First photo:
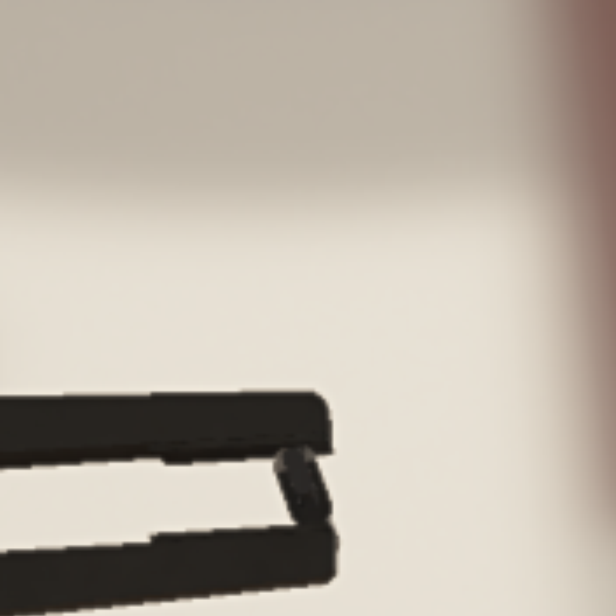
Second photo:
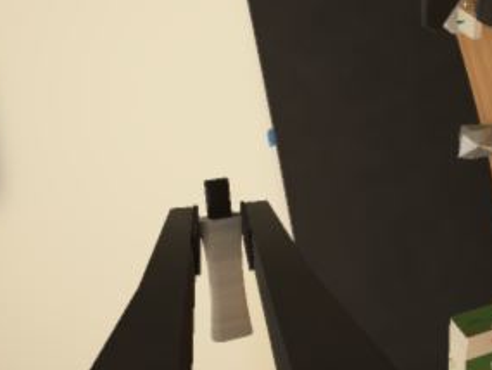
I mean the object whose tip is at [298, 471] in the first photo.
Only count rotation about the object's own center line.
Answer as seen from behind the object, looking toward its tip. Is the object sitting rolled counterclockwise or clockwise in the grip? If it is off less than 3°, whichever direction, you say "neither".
clockwise
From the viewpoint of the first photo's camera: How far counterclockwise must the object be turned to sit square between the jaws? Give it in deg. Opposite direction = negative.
-18
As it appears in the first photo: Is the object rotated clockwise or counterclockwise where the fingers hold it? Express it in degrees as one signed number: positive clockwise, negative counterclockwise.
-18
